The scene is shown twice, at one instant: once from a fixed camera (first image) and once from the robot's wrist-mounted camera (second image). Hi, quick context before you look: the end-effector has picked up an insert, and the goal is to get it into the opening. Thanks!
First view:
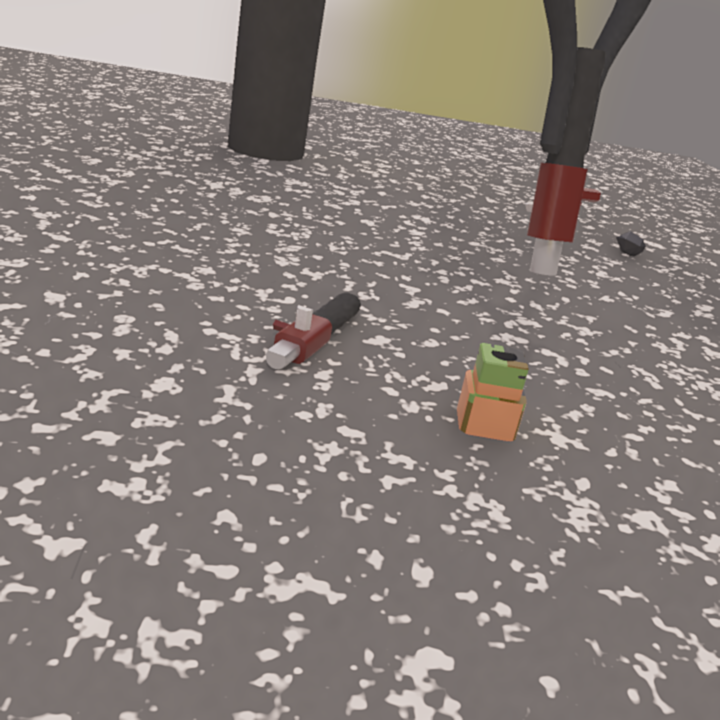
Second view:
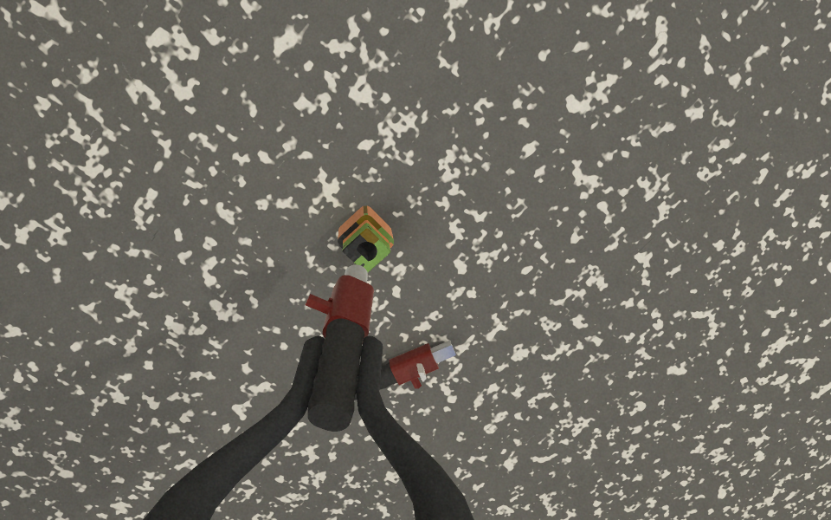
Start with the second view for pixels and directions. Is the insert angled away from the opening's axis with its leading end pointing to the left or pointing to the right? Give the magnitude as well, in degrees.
7° right
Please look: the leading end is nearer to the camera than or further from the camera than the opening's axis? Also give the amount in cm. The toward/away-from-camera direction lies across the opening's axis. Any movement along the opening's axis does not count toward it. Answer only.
0.3 cm nearer
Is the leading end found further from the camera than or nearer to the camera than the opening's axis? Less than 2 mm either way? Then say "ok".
Nearer
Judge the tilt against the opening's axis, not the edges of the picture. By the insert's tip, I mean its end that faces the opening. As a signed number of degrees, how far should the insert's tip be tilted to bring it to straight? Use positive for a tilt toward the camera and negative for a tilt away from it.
-9°
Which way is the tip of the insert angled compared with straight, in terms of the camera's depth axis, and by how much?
Toward the camera, 9°
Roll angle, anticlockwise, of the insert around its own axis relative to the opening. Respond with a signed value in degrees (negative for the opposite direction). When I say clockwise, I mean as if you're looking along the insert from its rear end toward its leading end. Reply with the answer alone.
+20
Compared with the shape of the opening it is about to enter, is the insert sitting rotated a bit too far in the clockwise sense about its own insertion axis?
No
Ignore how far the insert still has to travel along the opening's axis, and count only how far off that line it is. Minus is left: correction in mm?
4 mm
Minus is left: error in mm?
-4 mm
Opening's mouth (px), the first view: [504, 355]
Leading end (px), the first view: [543, 272]
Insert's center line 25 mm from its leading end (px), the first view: [561, 181]
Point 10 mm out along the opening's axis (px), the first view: [512, 324]
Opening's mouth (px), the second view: [366, 251]
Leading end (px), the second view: [356, 273]
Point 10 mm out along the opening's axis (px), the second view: [367, 261]
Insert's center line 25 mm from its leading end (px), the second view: [347, 323]
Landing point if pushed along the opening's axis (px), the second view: [356, 245]
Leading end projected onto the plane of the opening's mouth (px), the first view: [519, 356]
